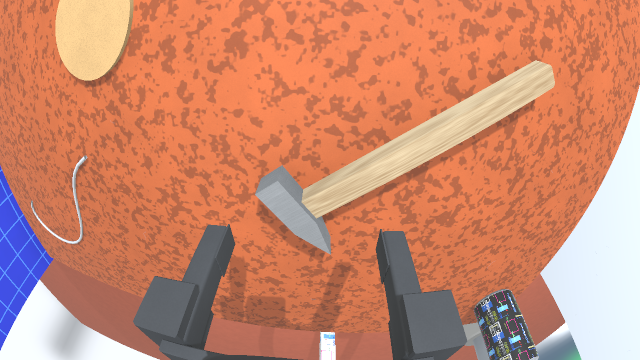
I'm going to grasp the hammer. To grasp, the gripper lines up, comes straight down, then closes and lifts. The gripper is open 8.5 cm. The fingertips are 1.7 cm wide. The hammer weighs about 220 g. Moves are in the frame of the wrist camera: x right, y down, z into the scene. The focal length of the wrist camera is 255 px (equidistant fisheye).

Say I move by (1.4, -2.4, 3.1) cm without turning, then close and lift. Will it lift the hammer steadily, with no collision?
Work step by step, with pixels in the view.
Open fingertips: (265, 191) and (388, 194)
Their height above the table: 1.3 cm
Way in: a finger hits the hammer at (264, 203).
Answer: No.

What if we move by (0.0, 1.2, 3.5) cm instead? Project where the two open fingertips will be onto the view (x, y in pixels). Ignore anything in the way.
(249, 240) and (366, 244)

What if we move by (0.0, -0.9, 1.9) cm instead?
(241, 214) and (371, 218)

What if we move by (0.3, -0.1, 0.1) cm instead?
(238, 233) and (383, 237)
